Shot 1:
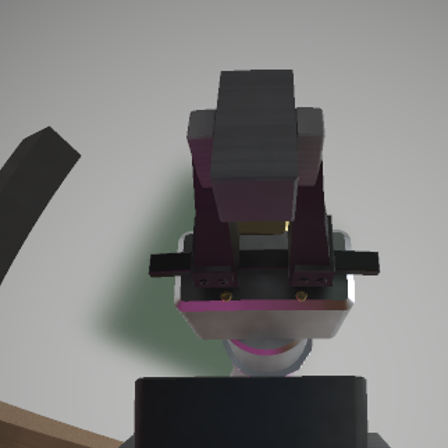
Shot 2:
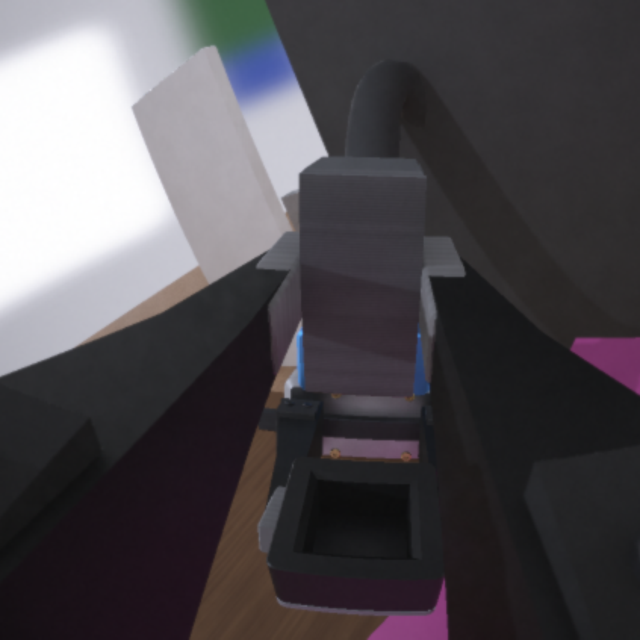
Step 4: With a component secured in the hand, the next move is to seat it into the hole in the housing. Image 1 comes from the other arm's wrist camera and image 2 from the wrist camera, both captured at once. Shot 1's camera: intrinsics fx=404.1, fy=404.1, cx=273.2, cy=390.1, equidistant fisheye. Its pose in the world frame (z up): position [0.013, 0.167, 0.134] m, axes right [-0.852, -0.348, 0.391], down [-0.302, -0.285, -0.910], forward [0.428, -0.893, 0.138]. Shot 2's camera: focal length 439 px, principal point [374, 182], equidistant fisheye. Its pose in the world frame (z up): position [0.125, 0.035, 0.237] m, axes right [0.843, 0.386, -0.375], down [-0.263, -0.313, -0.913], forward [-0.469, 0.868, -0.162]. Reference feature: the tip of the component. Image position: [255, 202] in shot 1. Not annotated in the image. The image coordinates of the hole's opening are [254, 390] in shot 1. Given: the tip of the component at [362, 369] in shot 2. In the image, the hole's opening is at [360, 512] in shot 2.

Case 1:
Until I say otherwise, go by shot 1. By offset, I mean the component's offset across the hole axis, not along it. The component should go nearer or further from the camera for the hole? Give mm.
Further, 2 mm.
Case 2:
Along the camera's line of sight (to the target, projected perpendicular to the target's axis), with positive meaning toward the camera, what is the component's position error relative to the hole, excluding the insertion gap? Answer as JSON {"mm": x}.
{"mm": 2}
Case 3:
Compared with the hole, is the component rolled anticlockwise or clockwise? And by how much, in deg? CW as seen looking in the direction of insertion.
0 deg
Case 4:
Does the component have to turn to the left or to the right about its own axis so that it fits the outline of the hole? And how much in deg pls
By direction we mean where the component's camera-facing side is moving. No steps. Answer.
0 deg
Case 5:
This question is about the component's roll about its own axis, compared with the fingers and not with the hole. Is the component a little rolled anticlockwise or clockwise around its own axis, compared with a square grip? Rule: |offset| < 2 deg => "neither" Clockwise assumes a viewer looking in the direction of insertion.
neither
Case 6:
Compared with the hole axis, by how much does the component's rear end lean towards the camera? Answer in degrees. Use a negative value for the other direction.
0
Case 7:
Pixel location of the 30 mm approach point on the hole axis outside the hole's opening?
[254, 267]
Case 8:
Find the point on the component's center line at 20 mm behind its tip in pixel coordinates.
[256, 145]
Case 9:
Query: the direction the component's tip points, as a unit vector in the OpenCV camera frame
[0.01, 0.99, -0.12]
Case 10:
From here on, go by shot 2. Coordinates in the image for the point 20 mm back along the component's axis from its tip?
[363, 283]
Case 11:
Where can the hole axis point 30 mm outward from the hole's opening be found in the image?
[361, 435]
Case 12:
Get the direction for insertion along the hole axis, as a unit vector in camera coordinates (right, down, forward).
[-0.02, 0.99, 0.16]
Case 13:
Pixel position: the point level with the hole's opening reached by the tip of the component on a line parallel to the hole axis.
[360, 507]
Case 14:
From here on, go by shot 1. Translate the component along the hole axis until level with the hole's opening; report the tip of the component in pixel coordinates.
[254, 389]
